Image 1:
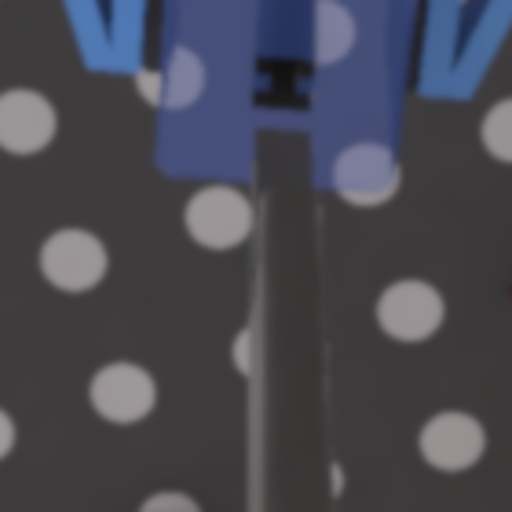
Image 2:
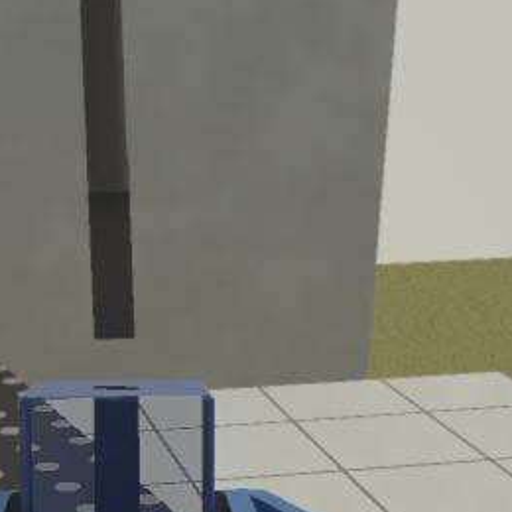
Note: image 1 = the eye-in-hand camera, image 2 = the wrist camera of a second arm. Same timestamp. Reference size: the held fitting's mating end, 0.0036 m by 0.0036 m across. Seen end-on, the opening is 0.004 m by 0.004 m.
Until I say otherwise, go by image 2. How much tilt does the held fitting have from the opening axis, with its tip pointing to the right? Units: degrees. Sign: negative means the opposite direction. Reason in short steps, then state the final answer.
Tip at [114, 338]
20 mm back along its center line: [105, 105]
If it were straight, that would be at [112, 105]
The difference has a component of 7.5 px to the left
At about 11.55 px/mm, that's 7.5 / 11.55 = 0.6 mm
Its rear end leans asin(0.6 / 20) = 2° that way, so its tip points to the right
Answer: 2

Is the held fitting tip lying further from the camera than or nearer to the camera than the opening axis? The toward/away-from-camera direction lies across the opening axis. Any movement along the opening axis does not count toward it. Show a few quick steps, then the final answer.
Image 2: tip at [114, 338], opening at [116, 387]
Image 1: tip at [280, 151], opening at [283, 84]
Let g be the gap along the axis, d the offset away from image 2's camera, and s the offset to the right in image 2
s ≈ -0.1 mm
In image 2 it looks 4.4 mm out along the axis: 1.0 g + 0.09 d = 4.4
In image 1 it looks 4.4 mm out along the axis: 0.49 g + 0.87 d - 0.04 s = 4.4
Solving: g = 4.2 mm, d = 2.7 mm
Answer: Further
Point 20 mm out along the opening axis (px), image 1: [277, 255]
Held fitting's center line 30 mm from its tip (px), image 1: [287, 451]
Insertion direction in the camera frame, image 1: [0.01, -0.50, 0.87]
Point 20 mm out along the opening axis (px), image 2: [114, 152]
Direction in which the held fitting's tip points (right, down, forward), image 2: [0.05, 0.98, 0.18]
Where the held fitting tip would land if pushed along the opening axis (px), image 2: [115, 385]
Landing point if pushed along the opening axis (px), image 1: [281, 118]
